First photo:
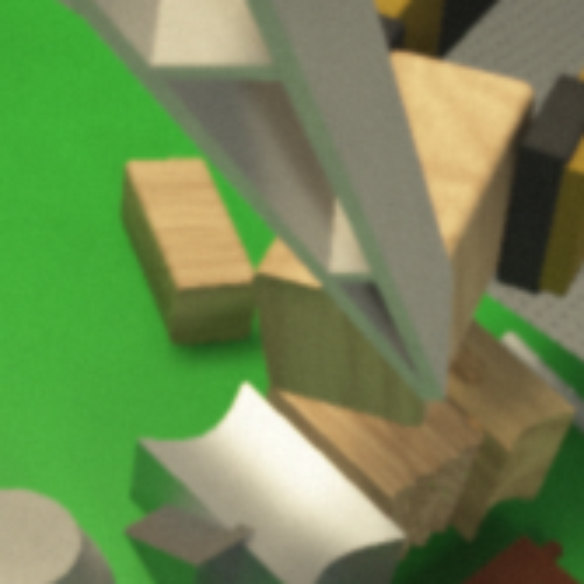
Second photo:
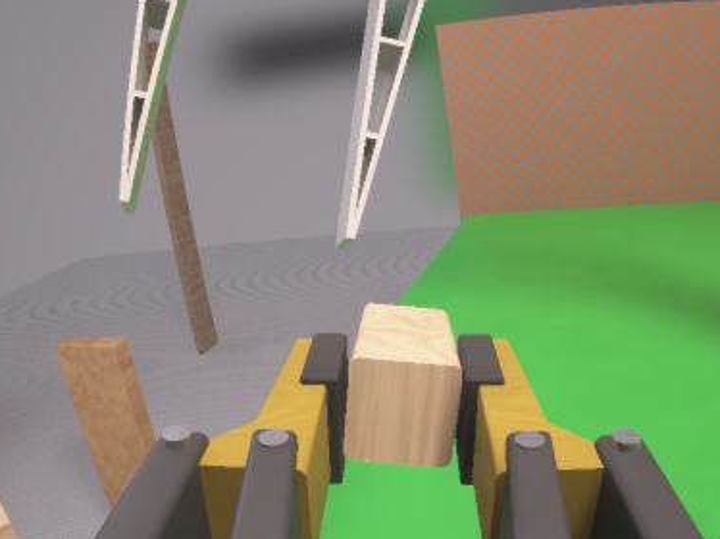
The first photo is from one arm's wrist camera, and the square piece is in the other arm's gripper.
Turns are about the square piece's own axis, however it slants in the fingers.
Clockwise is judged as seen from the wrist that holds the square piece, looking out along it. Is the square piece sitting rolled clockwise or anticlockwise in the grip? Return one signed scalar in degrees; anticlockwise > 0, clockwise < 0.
-5
